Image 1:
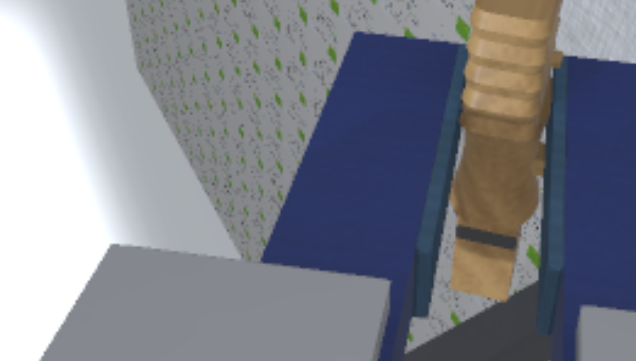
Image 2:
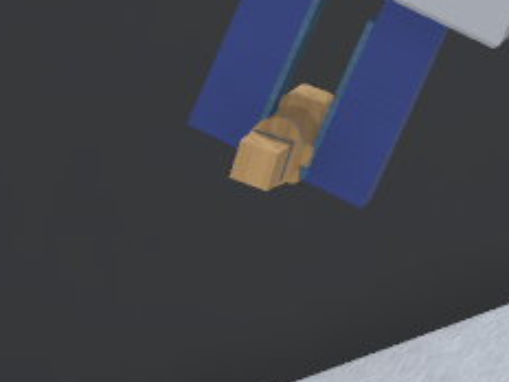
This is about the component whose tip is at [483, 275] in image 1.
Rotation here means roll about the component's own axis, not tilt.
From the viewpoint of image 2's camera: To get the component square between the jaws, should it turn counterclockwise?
No
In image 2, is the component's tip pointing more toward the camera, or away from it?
Toward
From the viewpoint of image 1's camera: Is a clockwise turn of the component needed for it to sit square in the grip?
No
